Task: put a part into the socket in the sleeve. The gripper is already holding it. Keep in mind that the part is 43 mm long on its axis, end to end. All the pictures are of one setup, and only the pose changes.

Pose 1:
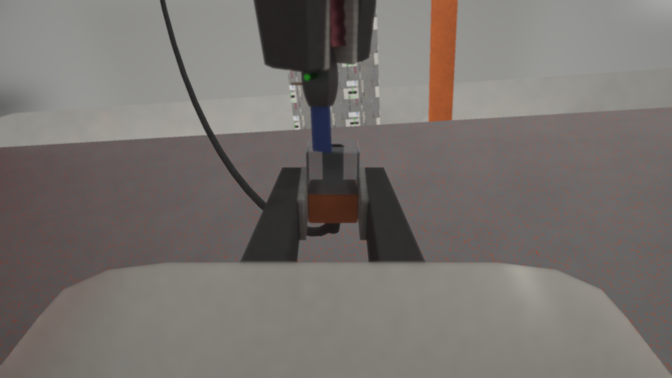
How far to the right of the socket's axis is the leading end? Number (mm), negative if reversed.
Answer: -3
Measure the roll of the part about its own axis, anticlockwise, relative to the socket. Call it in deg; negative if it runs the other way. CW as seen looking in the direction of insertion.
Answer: -26
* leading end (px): x=323, y=151

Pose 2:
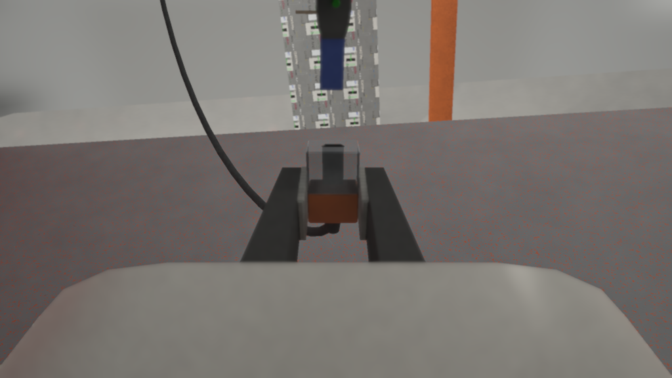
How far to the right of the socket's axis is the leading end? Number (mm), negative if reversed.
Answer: 0
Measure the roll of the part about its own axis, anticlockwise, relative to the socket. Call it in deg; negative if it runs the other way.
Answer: 5
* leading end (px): x=331, y=89

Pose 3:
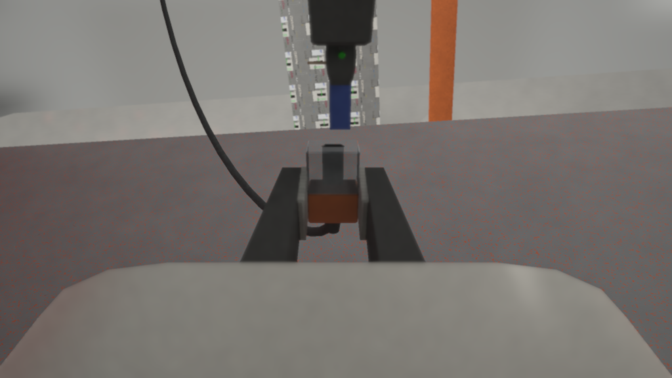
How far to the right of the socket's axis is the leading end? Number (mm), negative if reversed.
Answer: 2
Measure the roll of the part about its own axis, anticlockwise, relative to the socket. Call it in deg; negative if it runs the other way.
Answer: 2
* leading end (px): x=339, y=129

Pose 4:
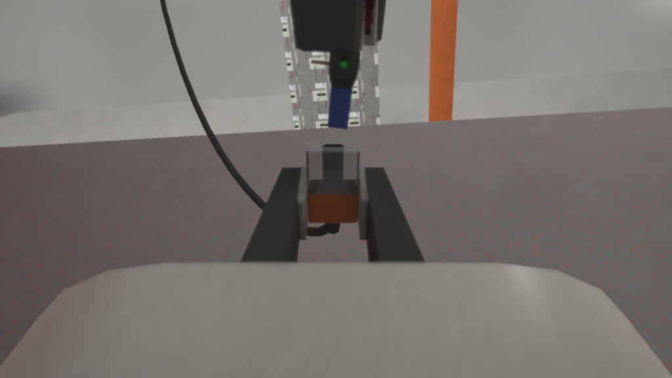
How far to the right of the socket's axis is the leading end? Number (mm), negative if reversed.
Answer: 1
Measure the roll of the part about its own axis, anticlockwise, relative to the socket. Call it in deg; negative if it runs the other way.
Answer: -3
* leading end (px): x=337, y=127

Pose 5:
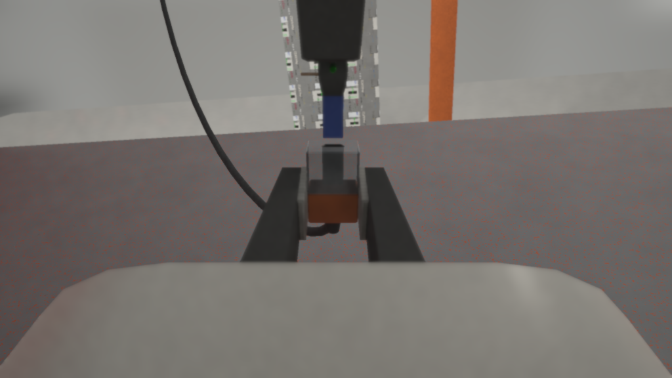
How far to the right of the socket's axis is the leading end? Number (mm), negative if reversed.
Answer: 0
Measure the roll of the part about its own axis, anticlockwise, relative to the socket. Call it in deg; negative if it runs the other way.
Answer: 0
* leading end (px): x=332, y=137

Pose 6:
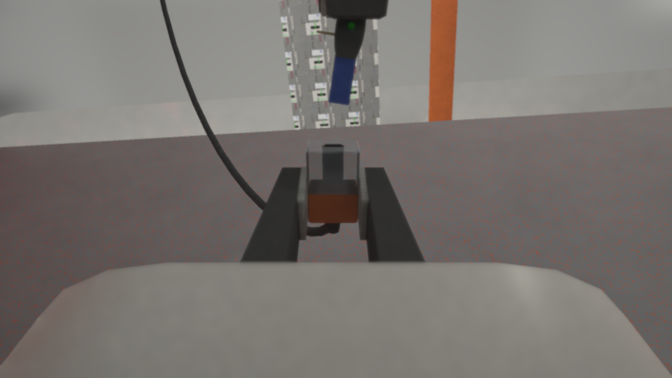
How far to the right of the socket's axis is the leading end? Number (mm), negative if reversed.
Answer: 2
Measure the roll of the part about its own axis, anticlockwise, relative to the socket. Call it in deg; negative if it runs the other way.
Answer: 0
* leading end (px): x=338, y=103
